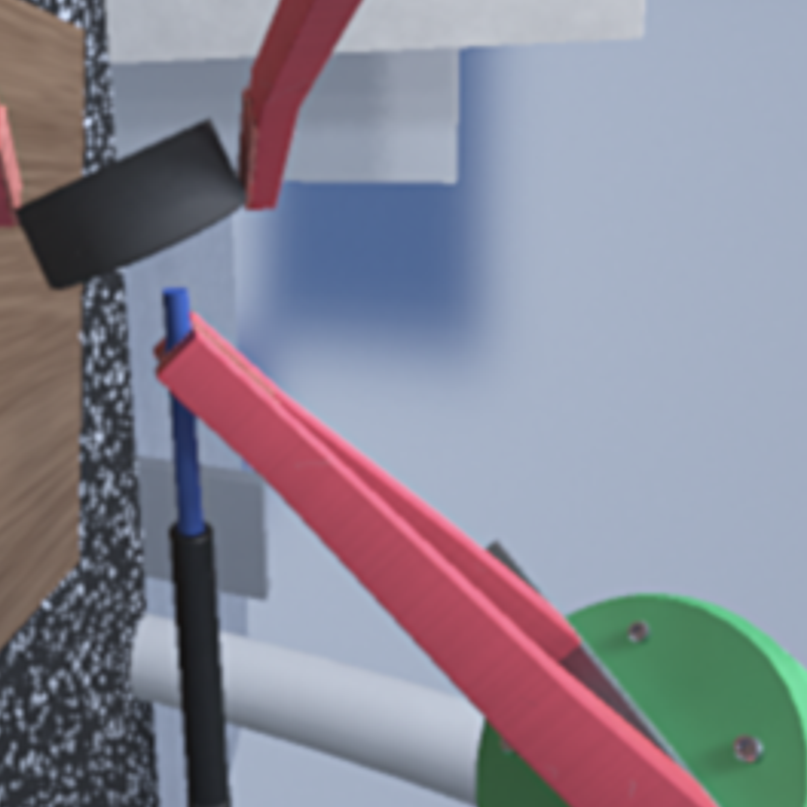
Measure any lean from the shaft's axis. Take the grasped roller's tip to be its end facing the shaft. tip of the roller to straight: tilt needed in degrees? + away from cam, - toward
+5°

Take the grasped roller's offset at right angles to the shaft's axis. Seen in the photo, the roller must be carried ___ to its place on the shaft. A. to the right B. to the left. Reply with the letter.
A

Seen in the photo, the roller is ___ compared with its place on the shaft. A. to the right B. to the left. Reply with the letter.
B

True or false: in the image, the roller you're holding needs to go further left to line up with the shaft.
False

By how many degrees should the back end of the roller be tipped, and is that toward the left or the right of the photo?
21°, toward the right.

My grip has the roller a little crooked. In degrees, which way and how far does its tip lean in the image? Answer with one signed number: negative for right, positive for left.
-21°

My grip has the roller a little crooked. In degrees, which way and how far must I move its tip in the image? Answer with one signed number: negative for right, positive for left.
21°
